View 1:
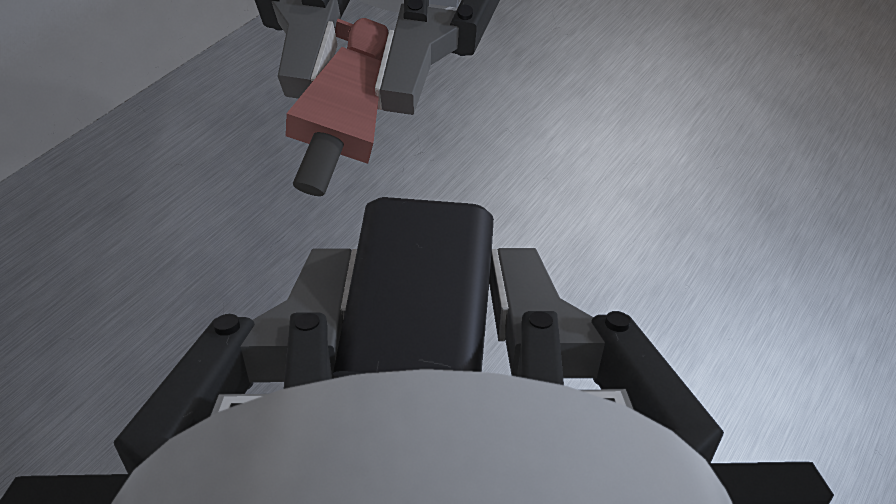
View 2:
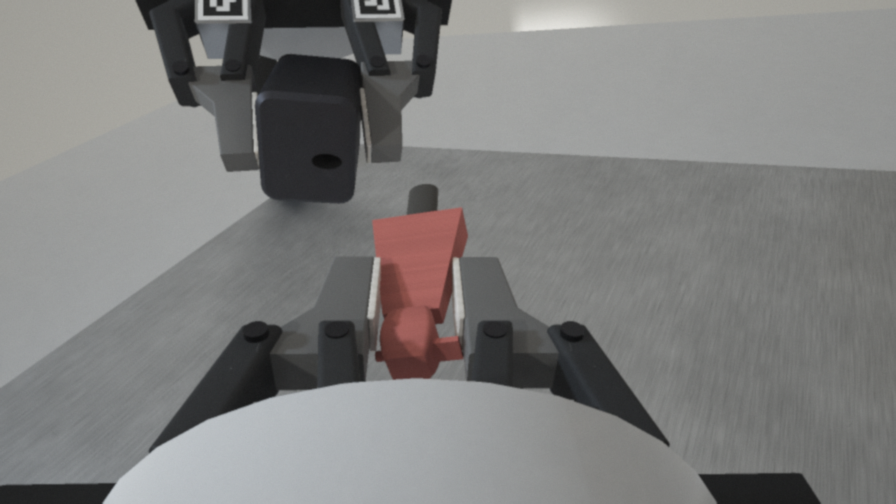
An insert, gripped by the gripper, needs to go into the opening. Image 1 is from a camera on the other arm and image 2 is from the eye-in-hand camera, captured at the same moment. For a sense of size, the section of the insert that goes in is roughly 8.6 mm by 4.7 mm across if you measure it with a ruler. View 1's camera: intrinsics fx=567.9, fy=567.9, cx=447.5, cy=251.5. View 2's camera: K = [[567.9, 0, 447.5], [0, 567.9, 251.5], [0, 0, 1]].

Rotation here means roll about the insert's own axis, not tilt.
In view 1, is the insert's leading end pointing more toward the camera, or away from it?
toward
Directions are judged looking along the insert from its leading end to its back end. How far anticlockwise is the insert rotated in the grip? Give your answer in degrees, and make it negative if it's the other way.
-13.0
